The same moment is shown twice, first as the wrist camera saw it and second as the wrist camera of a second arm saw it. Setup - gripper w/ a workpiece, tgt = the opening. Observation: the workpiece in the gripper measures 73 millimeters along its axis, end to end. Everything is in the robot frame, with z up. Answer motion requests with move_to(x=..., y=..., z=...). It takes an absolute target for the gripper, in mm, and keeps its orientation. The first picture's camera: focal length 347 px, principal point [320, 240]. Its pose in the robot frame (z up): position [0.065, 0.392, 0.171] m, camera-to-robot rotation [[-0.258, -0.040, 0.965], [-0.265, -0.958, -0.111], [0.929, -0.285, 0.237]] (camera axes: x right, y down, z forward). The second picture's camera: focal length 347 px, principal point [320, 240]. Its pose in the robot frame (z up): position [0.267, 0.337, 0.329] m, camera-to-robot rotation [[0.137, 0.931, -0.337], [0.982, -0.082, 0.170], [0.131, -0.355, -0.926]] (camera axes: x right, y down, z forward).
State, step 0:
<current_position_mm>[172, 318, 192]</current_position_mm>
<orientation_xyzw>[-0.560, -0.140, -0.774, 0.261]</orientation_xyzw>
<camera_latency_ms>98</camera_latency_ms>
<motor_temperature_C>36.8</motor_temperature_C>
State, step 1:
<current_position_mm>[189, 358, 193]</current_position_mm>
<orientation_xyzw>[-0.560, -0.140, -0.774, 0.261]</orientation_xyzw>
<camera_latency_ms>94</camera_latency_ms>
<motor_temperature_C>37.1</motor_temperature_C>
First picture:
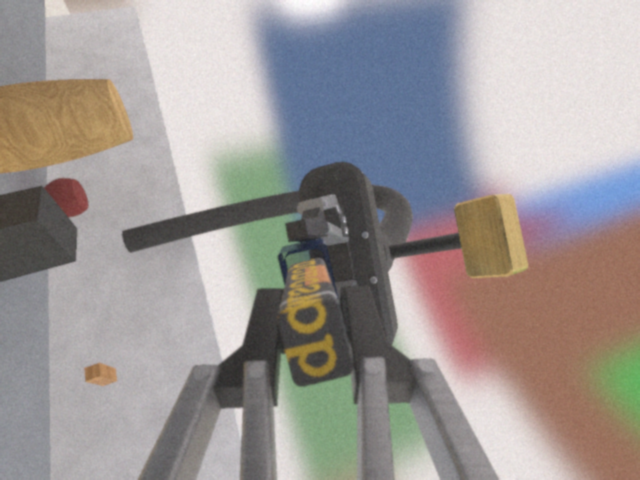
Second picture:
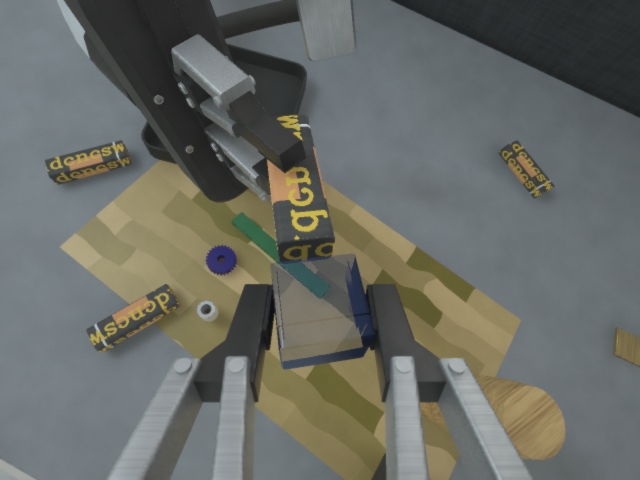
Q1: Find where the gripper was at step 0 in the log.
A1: [172, 318, 192]
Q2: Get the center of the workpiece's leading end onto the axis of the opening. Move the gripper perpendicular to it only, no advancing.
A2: move_to(x=189, y=359, z=192)
